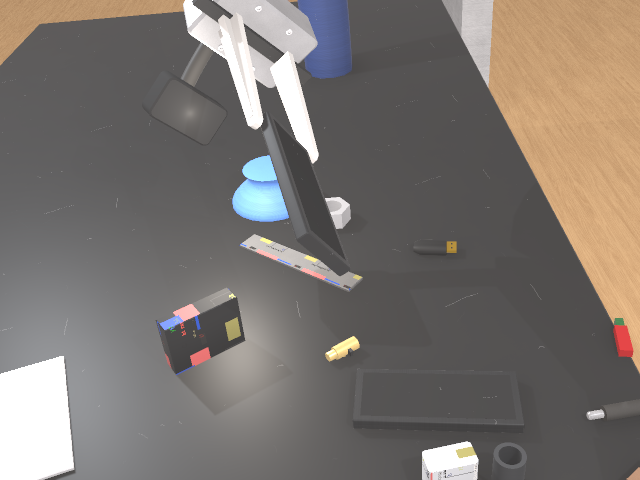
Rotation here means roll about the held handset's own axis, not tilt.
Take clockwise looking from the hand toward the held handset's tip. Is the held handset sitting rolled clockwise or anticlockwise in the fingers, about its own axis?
anticlockwise
